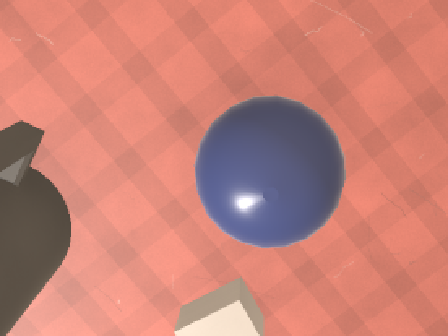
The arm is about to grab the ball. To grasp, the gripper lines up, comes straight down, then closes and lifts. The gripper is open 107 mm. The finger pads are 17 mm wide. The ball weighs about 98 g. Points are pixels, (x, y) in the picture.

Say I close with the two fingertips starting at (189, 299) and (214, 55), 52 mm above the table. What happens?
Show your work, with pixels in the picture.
Way in: clear.
The fingers overlap it by 9 mm from their tips.
They meet a corner or a slope.
That's too steep for friction to hold.
Answer: It slips out as the fingers close.
